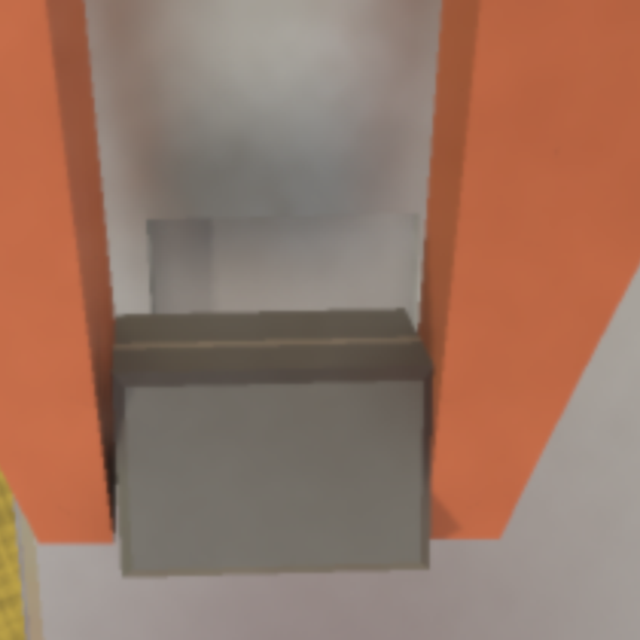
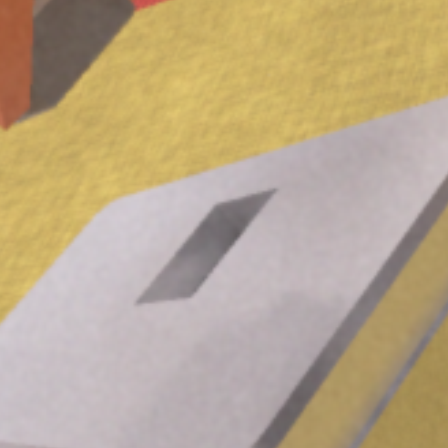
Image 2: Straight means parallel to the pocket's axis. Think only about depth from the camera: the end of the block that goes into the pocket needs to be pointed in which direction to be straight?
Toward the camera
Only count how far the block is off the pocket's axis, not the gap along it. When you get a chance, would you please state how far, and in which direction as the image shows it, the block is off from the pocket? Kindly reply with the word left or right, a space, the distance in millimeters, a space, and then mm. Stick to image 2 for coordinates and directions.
right 2.6 mm
